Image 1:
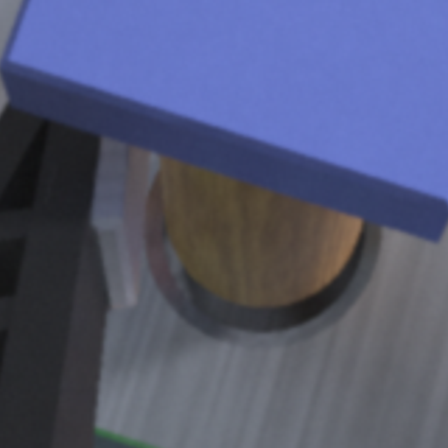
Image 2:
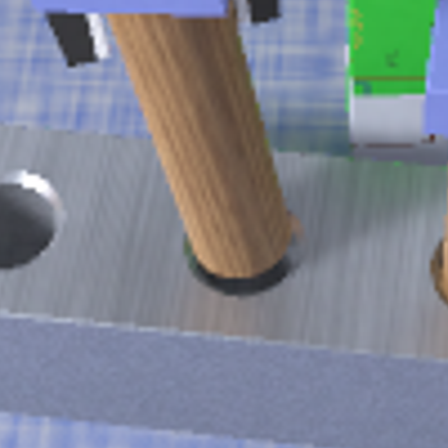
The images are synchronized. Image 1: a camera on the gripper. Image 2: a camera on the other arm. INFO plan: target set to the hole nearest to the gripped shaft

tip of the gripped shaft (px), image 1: (262, 206)
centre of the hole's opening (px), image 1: (261, 225)
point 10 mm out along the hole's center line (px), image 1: (251, 205)
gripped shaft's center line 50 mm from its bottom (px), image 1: (277, 72)
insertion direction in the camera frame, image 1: [0.11, 0.37, 0.92]
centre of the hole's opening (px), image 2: (245, 244)
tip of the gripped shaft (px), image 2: (241, 235)
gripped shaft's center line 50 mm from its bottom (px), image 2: (185, 58)
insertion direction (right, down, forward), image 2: [0.01, 0.49, 0.87]
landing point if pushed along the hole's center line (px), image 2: (243, 249)
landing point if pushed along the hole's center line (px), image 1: (267, 216)
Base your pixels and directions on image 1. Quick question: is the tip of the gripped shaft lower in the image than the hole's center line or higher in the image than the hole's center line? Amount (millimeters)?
higher, 1 mm
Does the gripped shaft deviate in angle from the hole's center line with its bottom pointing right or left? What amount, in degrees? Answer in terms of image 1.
left, 6°
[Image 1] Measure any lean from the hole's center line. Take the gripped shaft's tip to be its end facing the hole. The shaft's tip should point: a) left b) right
b
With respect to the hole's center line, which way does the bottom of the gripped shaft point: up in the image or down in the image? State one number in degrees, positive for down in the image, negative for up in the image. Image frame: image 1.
0
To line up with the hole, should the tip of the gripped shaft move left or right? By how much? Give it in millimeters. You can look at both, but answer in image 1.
0 mm
